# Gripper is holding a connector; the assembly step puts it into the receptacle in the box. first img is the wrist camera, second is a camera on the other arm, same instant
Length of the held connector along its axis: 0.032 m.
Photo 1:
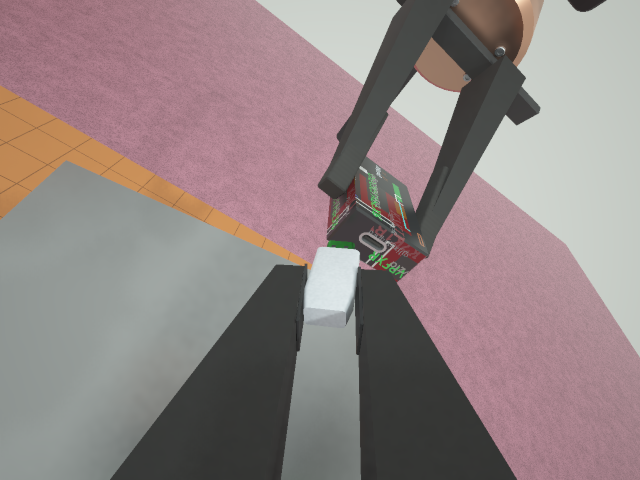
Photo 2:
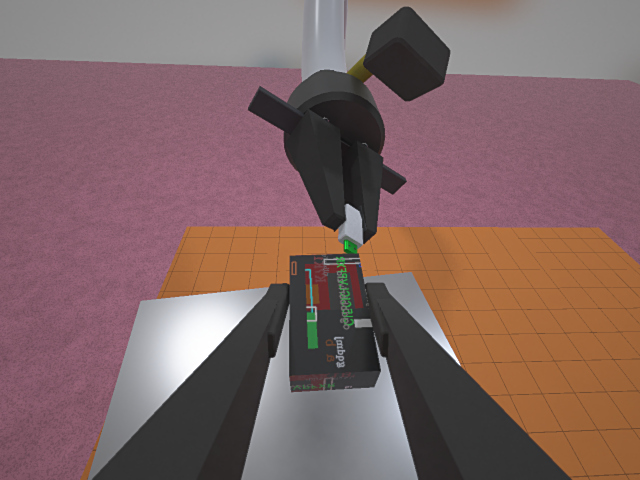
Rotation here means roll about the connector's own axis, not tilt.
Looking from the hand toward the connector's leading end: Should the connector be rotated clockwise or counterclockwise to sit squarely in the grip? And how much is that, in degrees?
clockwise, 2°
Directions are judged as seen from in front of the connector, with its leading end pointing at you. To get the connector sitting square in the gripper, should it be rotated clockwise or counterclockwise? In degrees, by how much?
counterclockwise, 2°
